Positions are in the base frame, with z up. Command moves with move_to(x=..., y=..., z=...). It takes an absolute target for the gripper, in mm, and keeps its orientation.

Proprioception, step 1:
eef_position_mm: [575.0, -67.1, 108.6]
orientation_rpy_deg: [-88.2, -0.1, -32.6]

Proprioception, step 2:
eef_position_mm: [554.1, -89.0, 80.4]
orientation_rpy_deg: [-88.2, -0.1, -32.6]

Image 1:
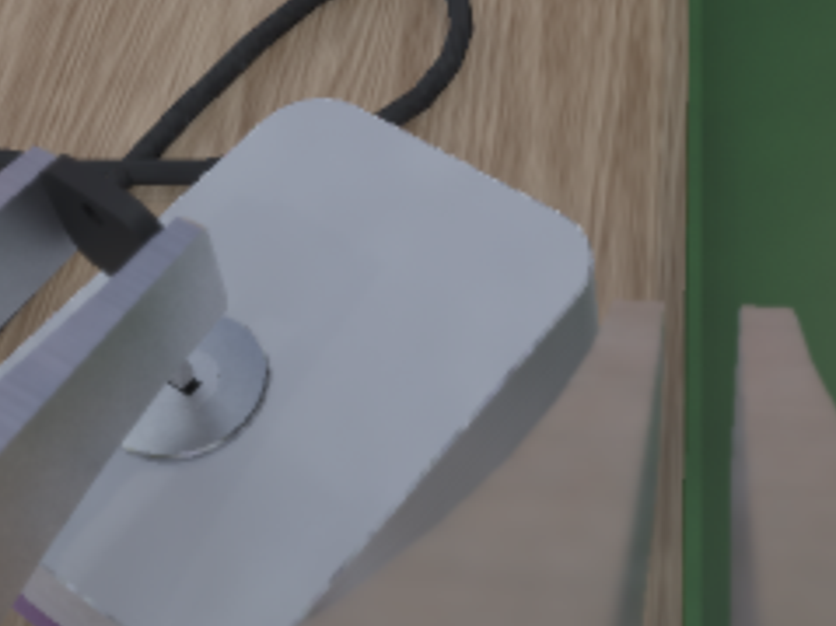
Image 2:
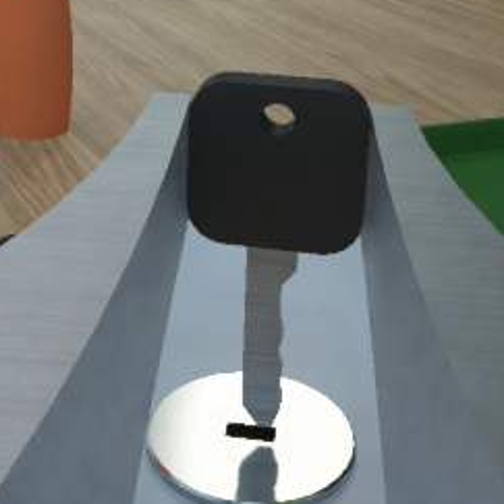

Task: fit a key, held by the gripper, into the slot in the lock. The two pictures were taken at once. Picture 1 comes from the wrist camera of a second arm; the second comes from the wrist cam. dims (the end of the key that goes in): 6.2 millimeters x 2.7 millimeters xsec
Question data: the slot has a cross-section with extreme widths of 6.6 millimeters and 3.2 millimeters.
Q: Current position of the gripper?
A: [554.1, -89.0, 80.4]

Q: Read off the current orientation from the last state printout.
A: [-88.2, -0.1, -32.6]

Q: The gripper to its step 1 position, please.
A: move_to(x=575.0, y=-67.1, z=108.6)
